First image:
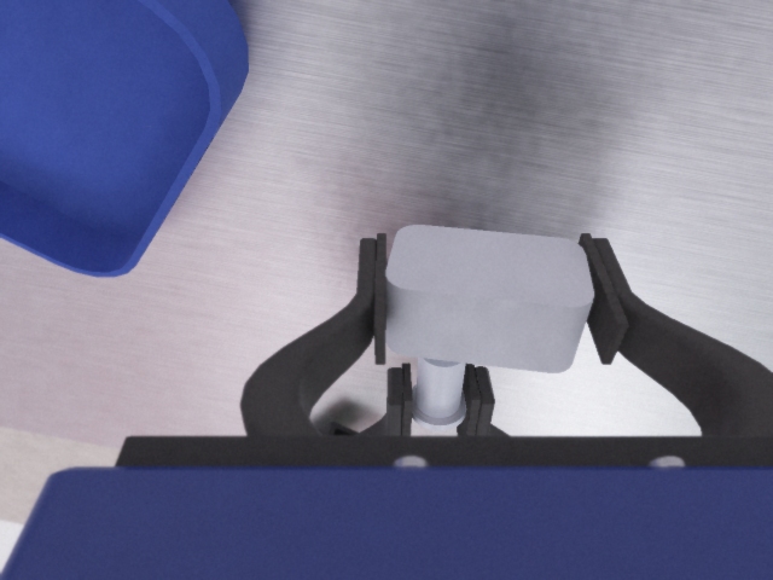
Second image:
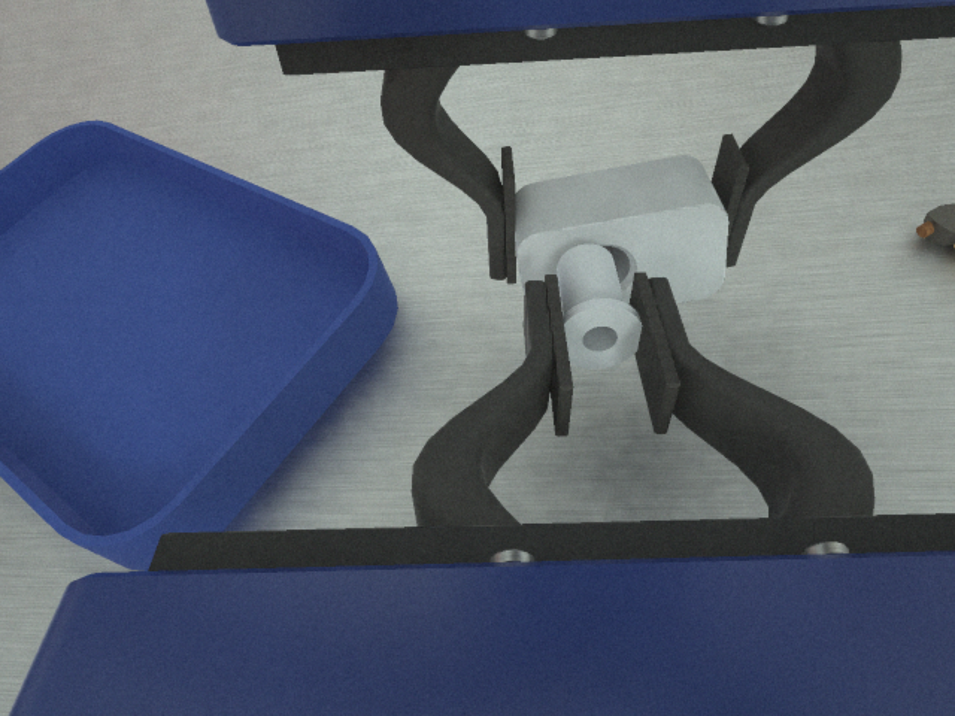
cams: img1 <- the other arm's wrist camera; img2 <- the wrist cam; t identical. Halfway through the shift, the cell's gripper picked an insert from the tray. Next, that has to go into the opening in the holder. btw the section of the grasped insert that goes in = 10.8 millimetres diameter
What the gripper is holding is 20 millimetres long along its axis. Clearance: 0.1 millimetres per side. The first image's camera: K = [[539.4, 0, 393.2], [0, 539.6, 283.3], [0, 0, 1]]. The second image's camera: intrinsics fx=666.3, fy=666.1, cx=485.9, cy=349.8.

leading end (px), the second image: (585, 267)
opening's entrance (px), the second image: (602, 272)
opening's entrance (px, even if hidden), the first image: (461, 325)
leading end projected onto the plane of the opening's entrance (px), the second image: (583, 256)
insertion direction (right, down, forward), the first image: [0.01, -0.78, -0.62]
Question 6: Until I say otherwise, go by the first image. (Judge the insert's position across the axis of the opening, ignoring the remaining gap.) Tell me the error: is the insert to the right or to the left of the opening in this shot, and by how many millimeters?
To the left, 3.4 millimeters
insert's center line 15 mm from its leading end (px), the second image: (596, 320)
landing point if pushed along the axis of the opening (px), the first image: (444, 337)
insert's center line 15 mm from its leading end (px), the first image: (438, 393)
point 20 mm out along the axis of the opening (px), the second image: (619, 342)
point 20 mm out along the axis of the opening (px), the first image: (453, 384)
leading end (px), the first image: (442, 349)
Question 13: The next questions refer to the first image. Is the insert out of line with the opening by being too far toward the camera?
Yes
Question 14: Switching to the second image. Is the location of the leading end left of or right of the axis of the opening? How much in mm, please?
left, 3.0 mm
